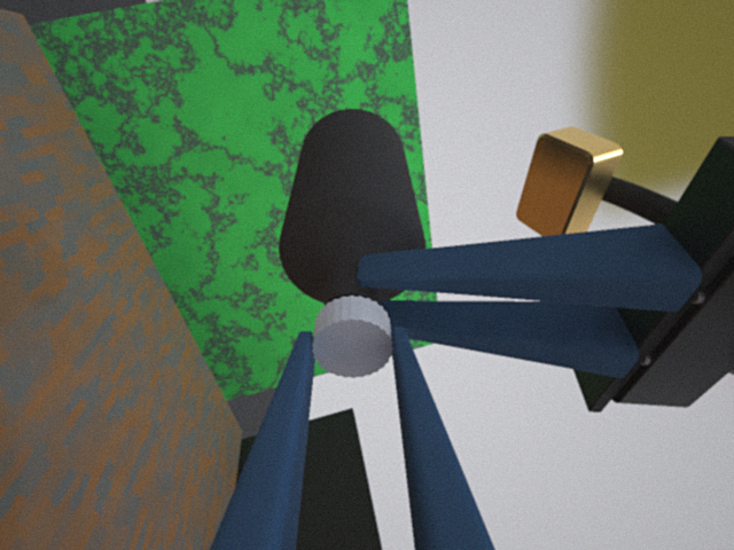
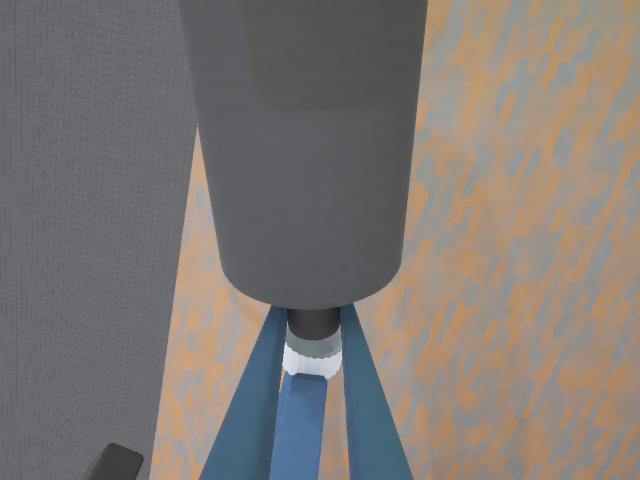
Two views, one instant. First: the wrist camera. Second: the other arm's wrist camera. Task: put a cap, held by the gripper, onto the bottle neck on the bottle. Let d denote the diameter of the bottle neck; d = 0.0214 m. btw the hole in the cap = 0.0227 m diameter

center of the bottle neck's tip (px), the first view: [352, 313]
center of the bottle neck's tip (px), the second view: [314, 322]
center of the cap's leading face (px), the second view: [314, 334]
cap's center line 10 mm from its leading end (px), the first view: [352, 345]
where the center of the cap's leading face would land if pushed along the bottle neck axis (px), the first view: [352, 313]
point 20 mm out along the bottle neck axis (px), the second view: [315, 359]
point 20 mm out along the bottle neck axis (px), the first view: [352, 358]
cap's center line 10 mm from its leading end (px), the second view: [310, 352]

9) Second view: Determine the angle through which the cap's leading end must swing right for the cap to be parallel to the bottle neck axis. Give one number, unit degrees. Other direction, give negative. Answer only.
-9.6

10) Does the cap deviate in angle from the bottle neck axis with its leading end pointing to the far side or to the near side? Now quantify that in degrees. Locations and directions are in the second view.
0.2° to the far side
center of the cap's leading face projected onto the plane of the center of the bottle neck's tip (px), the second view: [313, 322]

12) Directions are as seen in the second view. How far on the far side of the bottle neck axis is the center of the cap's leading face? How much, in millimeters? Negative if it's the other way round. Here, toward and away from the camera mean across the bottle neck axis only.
0.0
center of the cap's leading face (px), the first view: [352, 325]

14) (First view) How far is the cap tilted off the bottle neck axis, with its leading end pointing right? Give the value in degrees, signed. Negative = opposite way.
-0.1
